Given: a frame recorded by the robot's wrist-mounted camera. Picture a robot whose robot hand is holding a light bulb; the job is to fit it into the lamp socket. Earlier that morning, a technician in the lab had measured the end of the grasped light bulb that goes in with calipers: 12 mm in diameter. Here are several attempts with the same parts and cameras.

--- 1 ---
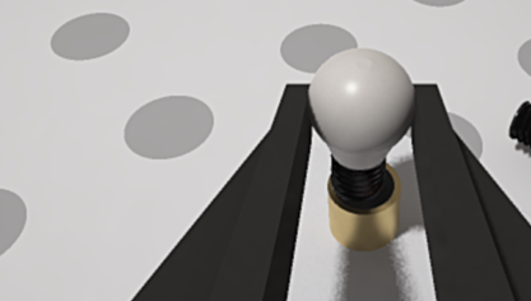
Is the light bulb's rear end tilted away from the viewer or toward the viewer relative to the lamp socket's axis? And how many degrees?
toward, 3.1°

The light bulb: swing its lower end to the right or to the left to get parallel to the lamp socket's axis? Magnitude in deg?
right, 2.0°

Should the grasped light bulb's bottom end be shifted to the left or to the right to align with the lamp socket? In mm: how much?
right, 1.5 mm

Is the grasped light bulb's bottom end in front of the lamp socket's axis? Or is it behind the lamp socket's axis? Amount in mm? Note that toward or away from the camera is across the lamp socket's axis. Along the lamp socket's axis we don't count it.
in front, 0.3 mm

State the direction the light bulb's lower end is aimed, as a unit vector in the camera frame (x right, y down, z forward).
[-0.03, 0.74, 0.67]

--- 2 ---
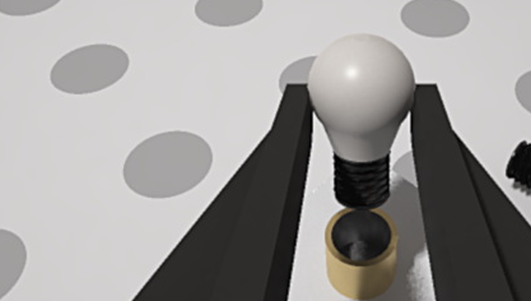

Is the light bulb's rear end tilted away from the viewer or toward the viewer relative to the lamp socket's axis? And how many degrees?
away, 15.4°

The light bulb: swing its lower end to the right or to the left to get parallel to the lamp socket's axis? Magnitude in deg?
0.0°

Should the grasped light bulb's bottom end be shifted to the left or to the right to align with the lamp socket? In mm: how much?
left, 0.1 mm

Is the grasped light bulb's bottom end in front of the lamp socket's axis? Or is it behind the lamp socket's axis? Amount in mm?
behind, 0.3 mm

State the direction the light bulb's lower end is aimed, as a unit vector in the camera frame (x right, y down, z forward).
[0.00, 0.92, 0.40]

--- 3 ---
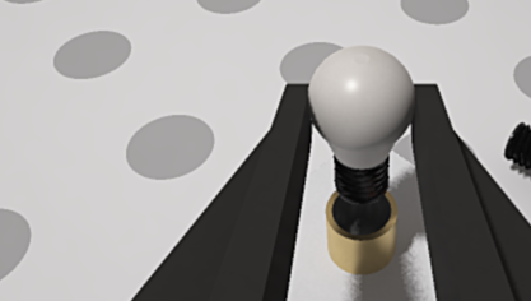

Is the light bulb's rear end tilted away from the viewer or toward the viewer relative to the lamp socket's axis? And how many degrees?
0.0°

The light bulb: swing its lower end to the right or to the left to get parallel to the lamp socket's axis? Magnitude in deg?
0.0°

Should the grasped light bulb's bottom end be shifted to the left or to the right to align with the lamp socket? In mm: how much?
0.0 mm

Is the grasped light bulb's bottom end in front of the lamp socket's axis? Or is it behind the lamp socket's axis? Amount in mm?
0.0 mm

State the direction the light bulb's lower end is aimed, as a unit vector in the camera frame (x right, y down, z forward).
[0.00, 0.78, 0.63]

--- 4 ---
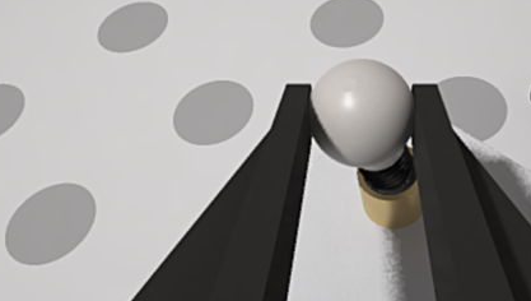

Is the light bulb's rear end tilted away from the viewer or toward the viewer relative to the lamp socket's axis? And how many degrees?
toward, 7.1°

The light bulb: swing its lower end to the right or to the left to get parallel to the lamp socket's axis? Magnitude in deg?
left, 7.8°

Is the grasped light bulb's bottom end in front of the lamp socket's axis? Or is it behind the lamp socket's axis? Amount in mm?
in front, 5.8 mm

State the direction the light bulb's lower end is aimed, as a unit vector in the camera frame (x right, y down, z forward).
[0.23, 0.57, 0.79]

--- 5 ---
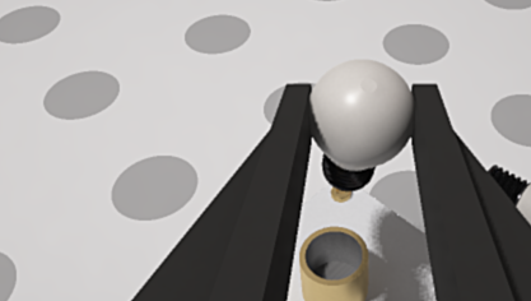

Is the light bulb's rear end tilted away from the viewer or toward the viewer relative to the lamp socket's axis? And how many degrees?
toward, 18.1°

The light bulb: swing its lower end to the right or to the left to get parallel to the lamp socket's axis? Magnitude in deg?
right, 6.3°

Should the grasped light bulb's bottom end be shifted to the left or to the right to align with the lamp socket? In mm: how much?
left, 3.7 mm

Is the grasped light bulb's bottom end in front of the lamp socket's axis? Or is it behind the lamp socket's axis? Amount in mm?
behind, 7.2 mm

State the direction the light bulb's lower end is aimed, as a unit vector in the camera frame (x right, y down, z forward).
[-0.12, 0.57, 0.81]

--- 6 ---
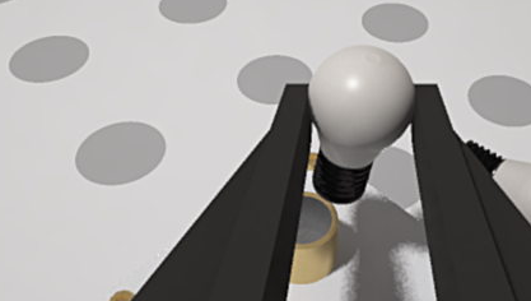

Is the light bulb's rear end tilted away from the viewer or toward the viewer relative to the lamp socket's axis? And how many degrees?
toward, 0.5°

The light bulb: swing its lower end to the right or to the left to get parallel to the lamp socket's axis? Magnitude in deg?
right, 8.6°

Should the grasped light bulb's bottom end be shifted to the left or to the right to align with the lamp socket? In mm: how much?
left, 7.6 mm

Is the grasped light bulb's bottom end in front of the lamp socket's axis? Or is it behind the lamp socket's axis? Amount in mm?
in front, 0.5 mm

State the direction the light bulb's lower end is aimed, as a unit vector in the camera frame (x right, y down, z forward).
[-0.20, 0.78, 0.59]

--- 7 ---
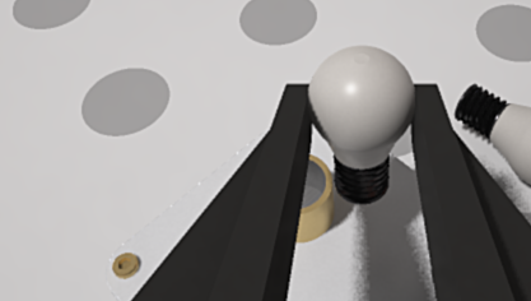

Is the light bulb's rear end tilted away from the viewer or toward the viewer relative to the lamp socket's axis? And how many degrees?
away, 7.7°

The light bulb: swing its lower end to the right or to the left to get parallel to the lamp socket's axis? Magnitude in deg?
right, 1.2°

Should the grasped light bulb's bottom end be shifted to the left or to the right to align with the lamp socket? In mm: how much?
left, 14.2 mm

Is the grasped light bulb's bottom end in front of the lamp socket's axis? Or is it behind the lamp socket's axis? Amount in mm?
in front, 5.3 mm

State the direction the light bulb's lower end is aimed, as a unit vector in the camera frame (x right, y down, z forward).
[0.00, 0.78, 0.63]

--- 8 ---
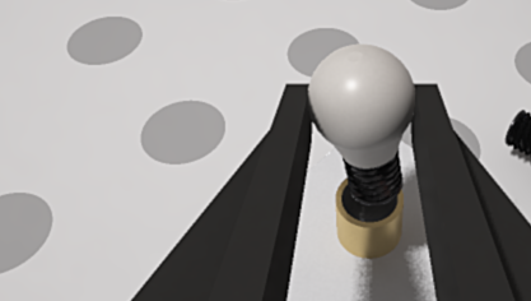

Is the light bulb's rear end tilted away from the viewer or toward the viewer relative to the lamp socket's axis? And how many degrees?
away, 4.4°

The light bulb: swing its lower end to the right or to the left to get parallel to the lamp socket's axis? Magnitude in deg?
left, 7.2°

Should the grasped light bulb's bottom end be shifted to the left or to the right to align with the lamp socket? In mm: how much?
left, 1.4 mm

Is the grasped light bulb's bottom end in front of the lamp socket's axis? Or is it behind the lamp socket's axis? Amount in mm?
in front, 6.7 mm

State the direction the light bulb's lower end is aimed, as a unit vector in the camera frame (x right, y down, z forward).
[0.12, 0.79, 0.60]
